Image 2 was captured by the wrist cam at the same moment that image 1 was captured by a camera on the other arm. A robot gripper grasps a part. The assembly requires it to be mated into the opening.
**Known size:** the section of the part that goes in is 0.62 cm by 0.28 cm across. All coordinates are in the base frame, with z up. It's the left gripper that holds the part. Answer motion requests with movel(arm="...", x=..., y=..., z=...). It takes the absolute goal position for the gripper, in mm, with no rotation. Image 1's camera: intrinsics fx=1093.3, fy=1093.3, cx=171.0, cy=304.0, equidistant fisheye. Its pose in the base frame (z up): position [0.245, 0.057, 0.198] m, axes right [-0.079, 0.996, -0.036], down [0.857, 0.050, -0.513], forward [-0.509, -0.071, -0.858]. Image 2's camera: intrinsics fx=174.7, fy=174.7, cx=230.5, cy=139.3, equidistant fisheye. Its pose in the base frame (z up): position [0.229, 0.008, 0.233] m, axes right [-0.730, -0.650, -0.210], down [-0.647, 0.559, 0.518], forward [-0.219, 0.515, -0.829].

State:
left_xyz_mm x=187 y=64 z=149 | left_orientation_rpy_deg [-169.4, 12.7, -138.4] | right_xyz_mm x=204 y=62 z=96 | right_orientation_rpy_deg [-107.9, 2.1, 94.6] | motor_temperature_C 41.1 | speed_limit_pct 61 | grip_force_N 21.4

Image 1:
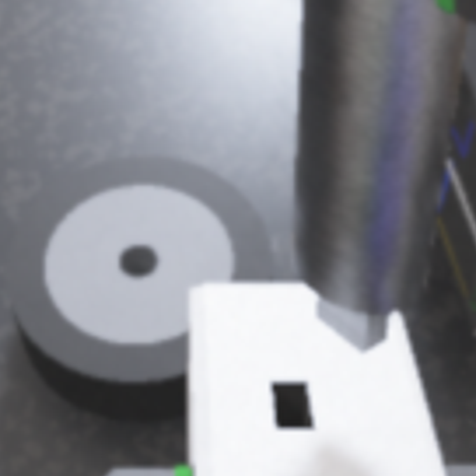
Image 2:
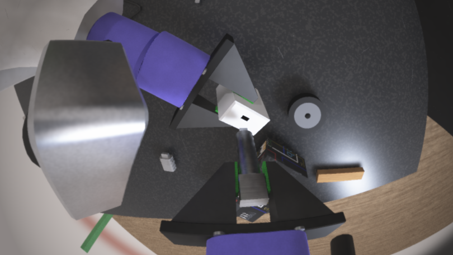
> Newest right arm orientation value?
[-107.9, 2.1, 94.6]
